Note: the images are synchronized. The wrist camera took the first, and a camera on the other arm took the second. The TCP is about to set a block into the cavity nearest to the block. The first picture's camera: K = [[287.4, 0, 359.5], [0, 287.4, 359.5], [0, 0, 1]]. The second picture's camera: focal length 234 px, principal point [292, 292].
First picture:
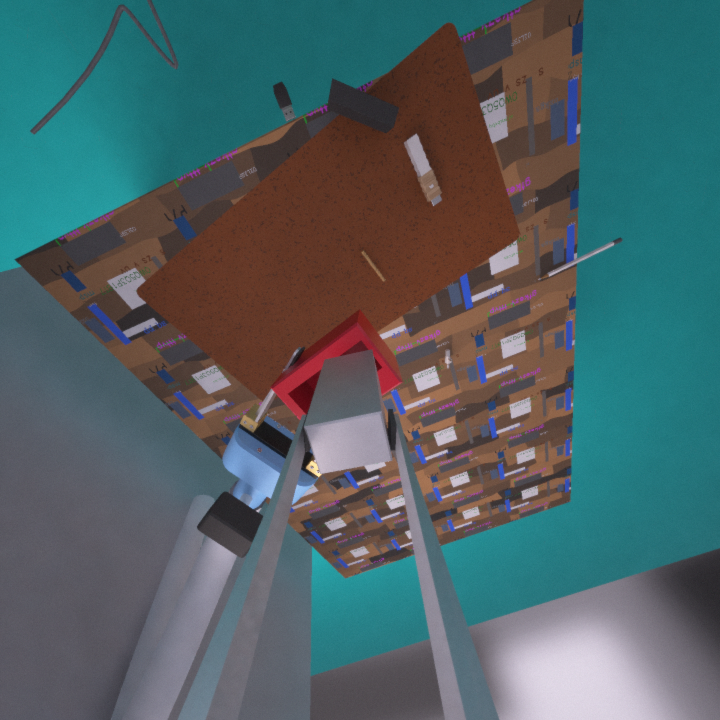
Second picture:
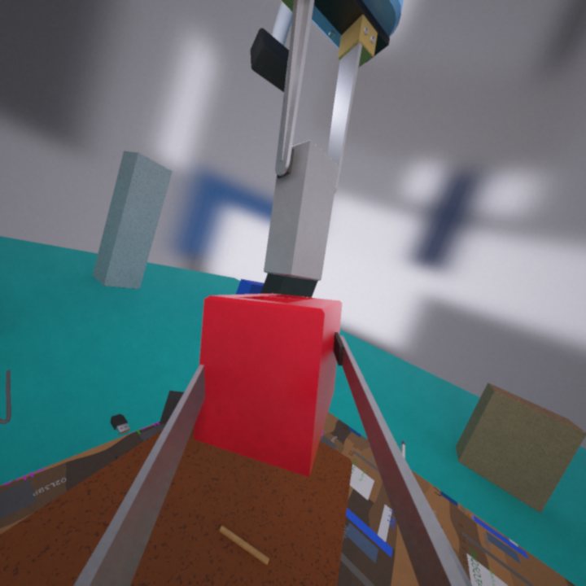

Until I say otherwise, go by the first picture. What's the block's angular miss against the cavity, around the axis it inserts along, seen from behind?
24 degrees clockwise
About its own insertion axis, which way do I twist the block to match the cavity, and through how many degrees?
Counterclockwise, through 24 degrees.
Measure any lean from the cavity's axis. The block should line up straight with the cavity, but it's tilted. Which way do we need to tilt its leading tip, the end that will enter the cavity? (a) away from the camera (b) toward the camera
a
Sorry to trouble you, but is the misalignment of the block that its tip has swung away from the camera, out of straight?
No
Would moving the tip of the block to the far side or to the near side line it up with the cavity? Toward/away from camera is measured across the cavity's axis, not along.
Far side
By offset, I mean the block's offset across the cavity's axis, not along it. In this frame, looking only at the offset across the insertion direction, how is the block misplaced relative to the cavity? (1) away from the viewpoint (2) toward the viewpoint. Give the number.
2
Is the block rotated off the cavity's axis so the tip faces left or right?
Left
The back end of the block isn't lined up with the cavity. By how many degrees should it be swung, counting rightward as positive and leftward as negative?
-2°
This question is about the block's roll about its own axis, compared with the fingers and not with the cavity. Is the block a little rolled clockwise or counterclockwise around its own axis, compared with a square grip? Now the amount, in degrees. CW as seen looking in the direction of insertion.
12° counterclockwise
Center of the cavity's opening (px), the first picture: [353, 367]
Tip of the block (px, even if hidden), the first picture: [352, 370]
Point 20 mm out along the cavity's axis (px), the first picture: [352, 376]
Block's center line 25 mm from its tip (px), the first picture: [351, 386]
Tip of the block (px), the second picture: [292, 276]
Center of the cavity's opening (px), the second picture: [293, 297]
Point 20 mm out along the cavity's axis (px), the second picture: [295, 268]
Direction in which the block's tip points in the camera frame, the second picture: [-0.14, 0.99, 0.05]
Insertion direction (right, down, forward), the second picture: [-0.09, 1.00, 0.04]
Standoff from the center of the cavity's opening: 14 mm
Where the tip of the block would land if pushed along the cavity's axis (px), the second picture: [291, 296]
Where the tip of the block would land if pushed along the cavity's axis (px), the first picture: [353, 364]
